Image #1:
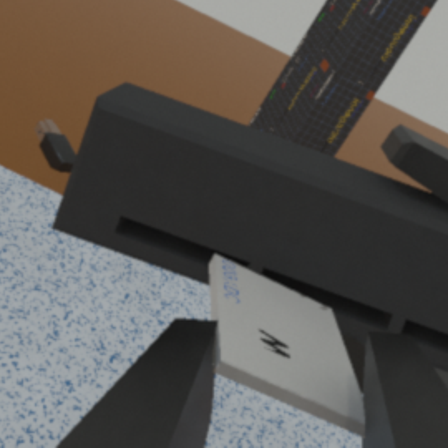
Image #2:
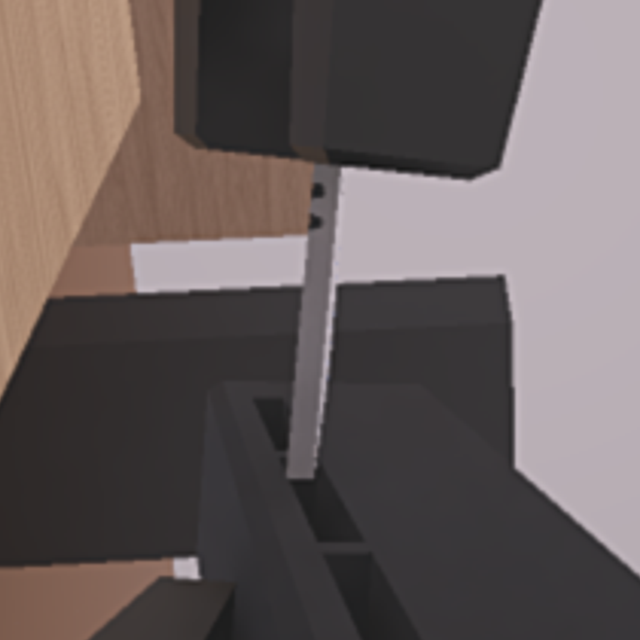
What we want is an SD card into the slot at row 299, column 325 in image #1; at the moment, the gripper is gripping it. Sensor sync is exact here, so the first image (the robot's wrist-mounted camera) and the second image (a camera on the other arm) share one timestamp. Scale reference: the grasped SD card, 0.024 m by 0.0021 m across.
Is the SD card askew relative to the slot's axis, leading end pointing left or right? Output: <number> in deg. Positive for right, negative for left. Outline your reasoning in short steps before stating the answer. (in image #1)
Leading end at (271, 286)
30 mm back along its center line: (292, 391)
If it were straight, that would be at (253, 378)
The difference has a component of 39.8 px right
At about 7.24 px/mm, that's 39.8 / 7.24 = 5.5 mm
Its tail end leans asin(5.5 / 30) = 11° that way, so its leading end points left
So: -11
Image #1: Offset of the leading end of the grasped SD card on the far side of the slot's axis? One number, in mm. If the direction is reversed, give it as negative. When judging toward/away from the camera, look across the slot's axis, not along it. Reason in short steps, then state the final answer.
Image #1: leading end at (271, 286), slot at (325, 299)
Image #2: leading end at (309, 421), slot at (317, 495)
Let g be the gap along the axis, d the offset away from image #1's camera, and s the offset to the right in image #1
s ≈ -9.9 mm
In image #1 it looks -1.9 mm out along the axis: 0.41 g + 0.91 d + 0.08 s = -1.9
In image #2 it looks 6.2 mm out along the axis: 0.97 g - 0.1 d - 0.23 s = 6.2
Solving: g = 3.7 mm, d = -2.9 mm
So: -2.9
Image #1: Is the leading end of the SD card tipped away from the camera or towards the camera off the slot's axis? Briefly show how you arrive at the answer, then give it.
If it were straight, the SD card would be seen about 24° from end-on
It's seen about 28° from end-on
Its tail end leans 28 - 24 = 4° away from the camera, so its leading end points towards the camera
So: towards
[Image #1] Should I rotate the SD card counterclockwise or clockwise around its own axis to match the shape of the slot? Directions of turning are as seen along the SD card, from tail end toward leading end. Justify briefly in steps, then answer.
Across its leading end, its midline runs from (212, 258) to (328, 313)
Matched to the slot, that would run from (207, 269) to (333, 303)
So it's rolled about 10° clockwise
So: counterclockwise
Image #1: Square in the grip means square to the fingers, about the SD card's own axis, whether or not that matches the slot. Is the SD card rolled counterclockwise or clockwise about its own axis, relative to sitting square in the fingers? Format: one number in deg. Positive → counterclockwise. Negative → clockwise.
-26
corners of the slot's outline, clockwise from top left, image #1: (263, 267), (393, 314), (386, 331), (257, 284)
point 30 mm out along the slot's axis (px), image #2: (341, 119)
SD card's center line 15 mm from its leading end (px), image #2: (324, 255)
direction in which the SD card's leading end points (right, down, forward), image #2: [-0.10, 0.98, 0.14]
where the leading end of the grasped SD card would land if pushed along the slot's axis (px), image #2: (306, 464)
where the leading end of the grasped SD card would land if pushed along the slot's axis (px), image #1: (272, 278)
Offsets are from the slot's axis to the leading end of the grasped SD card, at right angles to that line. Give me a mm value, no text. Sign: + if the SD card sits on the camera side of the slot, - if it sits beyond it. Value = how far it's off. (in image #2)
-10.3
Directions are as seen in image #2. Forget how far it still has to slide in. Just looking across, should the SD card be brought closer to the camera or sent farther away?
closer
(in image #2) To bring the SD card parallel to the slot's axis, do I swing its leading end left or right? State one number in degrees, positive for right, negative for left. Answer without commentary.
+1
